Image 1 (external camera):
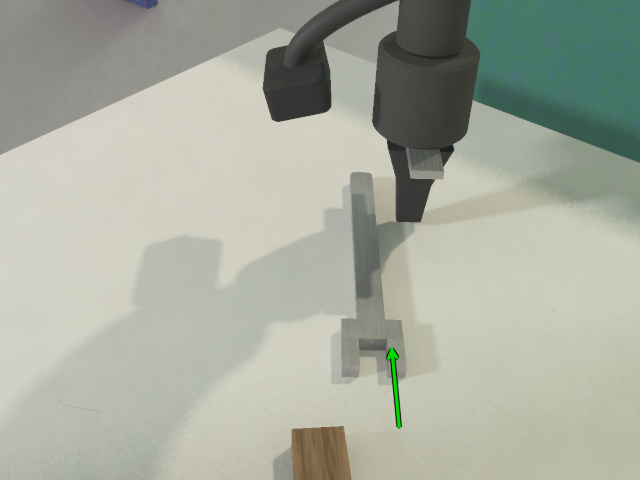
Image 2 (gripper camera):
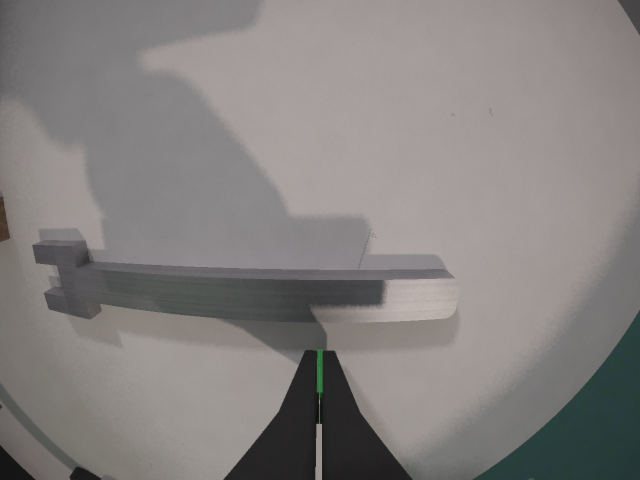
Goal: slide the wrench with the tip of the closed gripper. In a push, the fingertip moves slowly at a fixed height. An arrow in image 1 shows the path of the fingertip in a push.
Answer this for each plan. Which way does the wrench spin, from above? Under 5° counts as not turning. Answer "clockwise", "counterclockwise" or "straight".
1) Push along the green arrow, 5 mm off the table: straight
